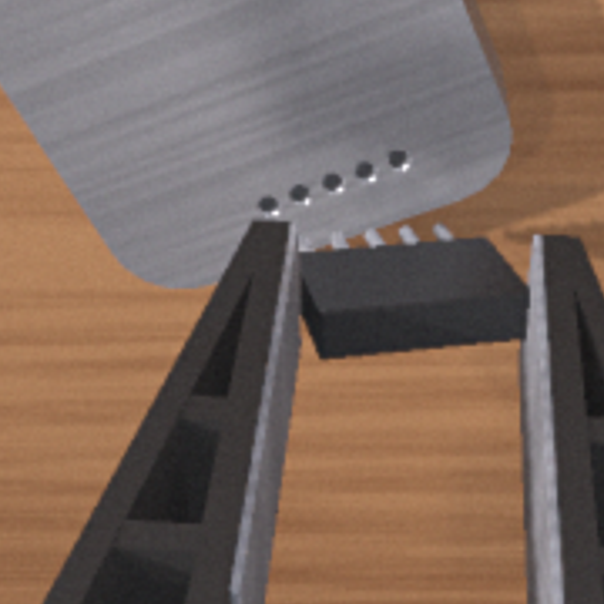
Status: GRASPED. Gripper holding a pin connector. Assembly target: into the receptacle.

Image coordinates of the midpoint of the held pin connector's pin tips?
x=371, y=235
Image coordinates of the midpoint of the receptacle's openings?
x=332, y=183
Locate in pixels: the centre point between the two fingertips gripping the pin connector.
x=412, y=292
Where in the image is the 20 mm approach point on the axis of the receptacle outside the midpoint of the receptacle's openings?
x=325, y=308
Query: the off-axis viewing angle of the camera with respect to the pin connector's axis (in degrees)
24
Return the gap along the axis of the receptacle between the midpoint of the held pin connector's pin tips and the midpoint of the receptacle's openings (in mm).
3
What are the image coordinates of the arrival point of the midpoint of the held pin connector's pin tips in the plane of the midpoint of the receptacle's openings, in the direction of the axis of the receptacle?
x=371, y=215
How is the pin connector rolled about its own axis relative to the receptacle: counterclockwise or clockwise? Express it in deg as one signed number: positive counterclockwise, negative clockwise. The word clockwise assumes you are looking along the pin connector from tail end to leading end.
-24
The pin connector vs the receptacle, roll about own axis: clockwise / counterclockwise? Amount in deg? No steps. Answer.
24° clockwise
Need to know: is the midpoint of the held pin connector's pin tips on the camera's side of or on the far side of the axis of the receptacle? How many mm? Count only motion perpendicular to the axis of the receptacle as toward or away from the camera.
4 mm to the far side
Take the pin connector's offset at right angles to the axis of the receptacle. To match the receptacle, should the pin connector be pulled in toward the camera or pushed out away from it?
Pulled in
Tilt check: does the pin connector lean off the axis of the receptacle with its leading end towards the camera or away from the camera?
away
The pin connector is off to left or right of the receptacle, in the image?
Right
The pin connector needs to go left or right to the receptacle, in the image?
Left
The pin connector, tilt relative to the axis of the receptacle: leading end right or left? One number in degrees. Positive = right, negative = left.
-12
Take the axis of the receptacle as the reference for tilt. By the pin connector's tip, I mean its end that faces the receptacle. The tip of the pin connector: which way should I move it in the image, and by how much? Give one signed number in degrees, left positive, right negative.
-12°
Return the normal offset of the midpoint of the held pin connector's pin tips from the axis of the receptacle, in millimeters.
5
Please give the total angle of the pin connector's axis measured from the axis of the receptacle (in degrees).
19
